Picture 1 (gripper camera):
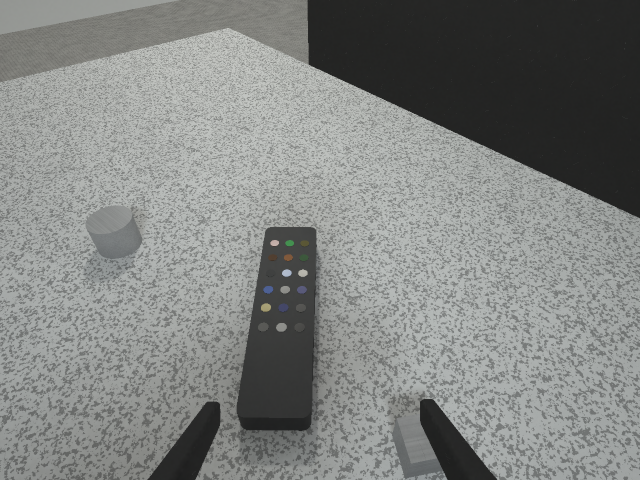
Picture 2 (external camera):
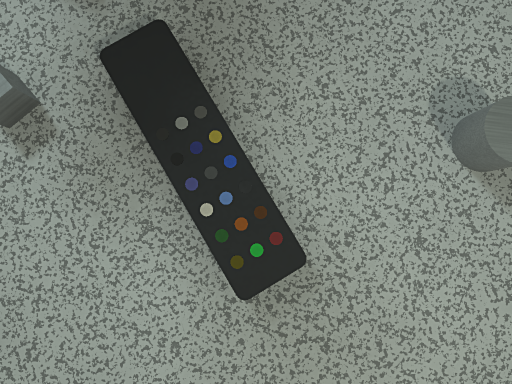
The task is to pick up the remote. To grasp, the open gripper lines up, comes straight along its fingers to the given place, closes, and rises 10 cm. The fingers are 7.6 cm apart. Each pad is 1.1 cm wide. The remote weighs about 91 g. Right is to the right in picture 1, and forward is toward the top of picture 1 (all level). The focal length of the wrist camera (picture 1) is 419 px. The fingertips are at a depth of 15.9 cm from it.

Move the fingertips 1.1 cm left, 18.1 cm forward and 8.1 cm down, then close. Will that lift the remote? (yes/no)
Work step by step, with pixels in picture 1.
Open fingertips: (261, 240) and (353, 239)
Their height above the table: 1.0 cm
Way in: clear.
The fingers overlap it by 1.7 cm from their tips.
Width at the pads: 4.3 cm
Once gripped, the pads press on it about 5° from head-on.
Weight: about 91 g
Center of mass: (284, 310)
The pads can hold that.
Answer: yes

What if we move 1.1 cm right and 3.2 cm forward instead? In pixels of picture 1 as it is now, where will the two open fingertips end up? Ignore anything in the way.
(259, 341) and (433, 339)

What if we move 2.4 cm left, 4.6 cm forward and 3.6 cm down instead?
(202, 356) and (348, 354)
